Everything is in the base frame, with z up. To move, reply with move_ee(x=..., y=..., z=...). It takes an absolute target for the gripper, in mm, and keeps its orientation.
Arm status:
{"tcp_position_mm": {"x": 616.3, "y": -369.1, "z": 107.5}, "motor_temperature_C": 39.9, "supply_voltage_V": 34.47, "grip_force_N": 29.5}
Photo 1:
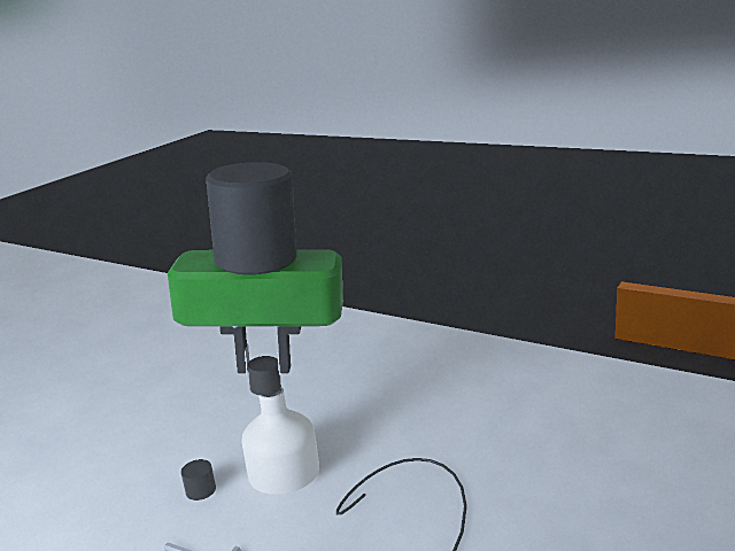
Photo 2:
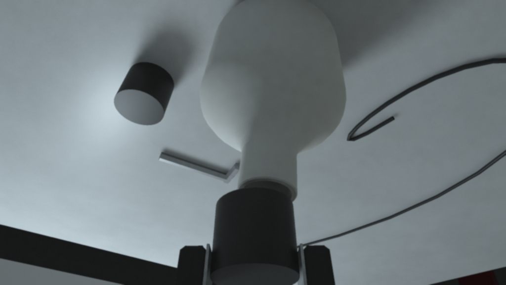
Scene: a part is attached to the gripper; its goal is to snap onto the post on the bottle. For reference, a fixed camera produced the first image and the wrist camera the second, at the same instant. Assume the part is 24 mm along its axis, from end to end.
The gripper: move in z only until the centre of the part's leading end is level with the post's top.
move_ee(x=616.3, y=-369.1, z=102.5)
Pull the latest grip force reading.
29.5 N
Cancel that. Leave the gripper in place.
move_ee(x=616.3, y=-369.1, z=107.5)
